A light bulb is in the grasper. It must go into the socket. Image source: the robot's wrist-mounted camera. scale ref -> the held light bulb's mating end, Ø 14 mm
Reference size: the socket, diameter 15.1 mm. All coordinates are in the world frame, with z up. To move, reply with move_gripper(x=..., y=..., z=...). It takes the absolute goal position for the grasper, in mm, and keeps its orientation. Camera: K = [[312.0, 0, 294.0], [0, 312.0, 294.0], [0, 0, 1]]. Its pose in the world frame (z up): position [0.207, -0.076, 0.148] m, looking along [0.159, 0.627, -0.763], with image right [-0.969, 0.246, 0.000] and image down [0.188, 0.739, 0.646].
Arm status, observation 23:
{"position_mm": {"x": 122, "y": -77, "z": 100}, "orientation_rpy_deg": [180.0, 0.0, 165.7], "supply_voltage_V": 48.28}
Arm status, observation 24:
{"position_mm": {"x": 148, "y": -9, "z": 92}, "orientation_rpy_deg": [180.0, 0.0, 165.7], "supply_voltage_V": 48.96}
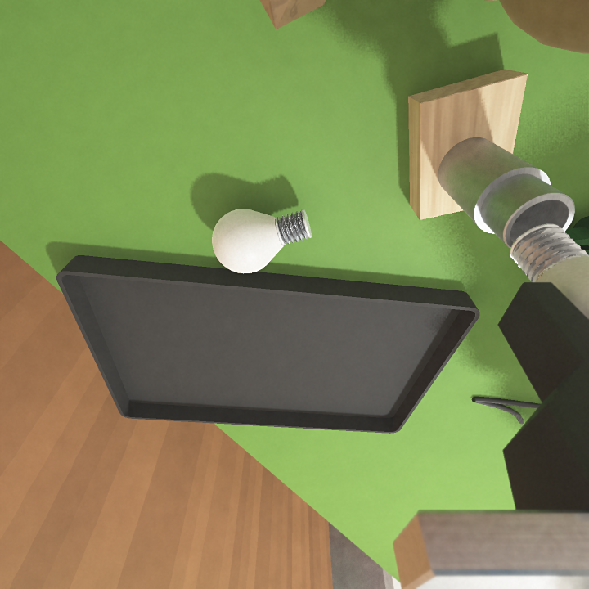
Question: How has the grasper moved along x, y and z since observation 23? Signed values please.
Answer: {"x": 26, "y": 68, "z": -8}
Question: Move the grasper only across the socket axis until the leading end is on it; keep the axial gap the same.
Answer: move_gripper(x=147, y=-14, z=92)
